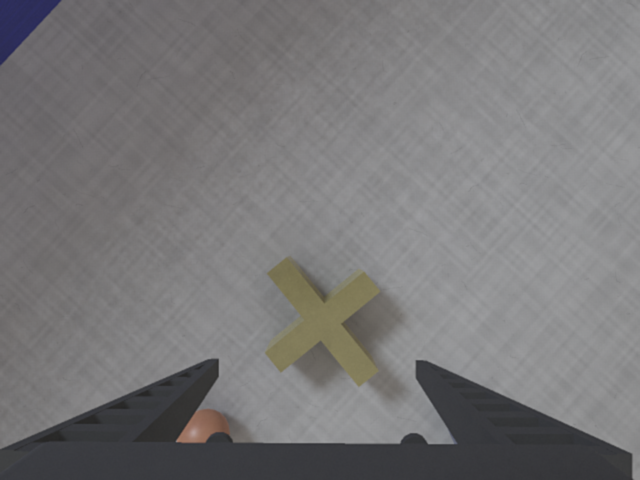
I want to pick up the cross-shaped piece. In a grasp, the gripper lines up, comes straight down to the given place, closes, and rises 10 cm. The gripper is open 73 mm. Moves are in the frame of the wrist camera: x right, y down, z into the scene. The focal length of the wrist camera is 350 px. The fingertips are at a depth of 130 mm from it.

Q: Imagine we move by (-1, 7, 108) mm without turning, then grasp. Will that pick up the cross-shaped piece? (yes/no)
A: yes
